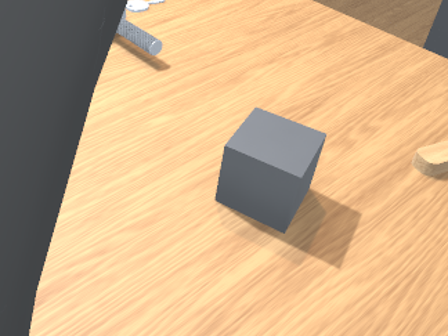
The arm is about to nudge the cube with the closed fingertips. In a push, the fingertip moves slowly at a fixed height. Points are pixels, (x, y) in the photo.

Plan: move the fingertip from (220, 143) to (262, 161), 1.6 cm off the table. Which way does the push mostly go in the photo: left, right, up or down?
right

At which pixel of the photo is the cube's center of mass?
(269, 167)

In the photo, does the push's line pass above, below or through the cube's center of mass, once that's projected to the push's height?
Above it

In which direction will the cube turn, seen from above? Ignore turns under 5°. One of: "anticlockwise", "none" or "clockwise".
clockwise
